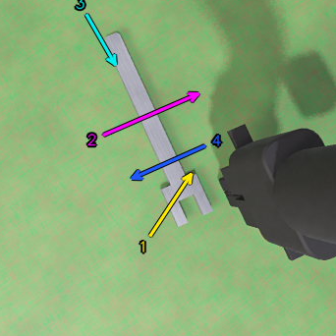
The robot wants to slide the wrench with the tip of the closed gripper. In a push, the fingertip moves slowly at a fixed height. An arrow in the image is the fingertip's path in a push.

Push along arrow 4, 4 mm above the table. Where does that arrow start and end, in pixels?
From (204, 146) to (132, 178)

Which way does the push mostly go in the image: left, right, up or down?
left

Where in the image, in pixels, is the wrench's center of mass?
(155, 132)

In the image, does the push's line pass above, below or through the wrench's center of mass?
Below it

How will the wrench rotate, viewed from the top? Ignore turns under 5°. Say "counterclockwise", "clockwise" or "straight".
clockwise
